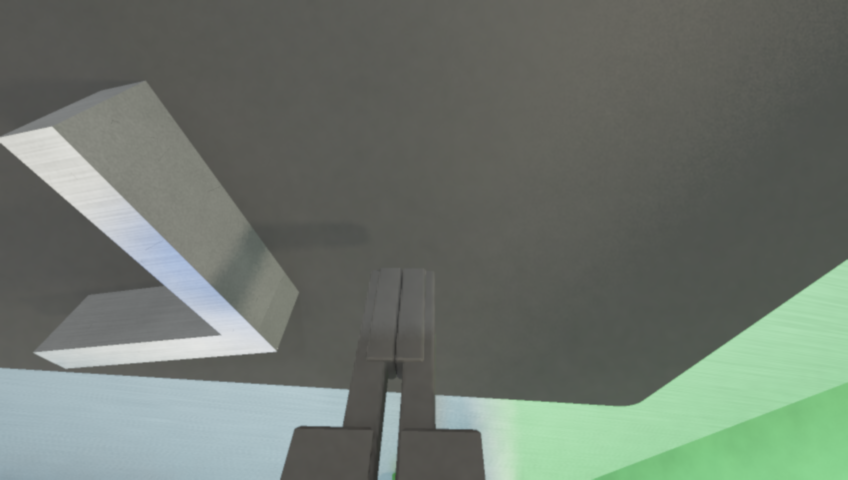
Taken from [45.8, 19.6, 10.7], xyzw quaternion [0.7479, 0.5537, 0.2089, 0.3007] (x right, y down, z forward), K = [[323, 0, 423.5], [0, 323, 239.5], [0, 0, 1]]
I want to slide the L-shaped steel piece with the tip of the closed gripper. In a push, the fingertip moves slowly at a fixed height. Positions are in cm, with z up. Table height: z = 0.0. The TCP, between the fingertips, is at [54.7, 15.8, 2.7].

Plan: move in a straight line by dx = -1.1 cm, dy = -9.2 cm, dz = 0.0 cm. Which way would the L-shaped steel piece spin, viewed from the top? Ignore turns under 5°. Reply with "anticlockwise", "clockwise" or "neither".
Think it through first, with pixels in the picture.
The push goes from [403, 279] to [189, 301].
In the picture, it goes mostly left.
The center of mass is at [179, 287]. Projected to the push's height, it's at [166, 305].
The push's line passes through the center of mass.
Pushing left, through the center of mass, slides it with almost no turn.
Answer: neither

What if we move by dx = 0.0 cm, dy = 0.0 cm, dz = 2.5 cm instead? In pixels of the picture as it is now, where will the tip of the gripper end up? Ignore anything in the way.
[398, 337]

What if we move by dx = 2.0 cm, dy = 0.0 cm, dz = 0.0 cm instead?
[419, 309]

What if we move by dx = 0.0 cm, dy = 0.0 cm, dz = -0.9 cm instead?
[404, 262]

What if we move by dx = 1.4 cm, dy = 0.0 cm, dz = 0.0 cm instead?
[414, 300]
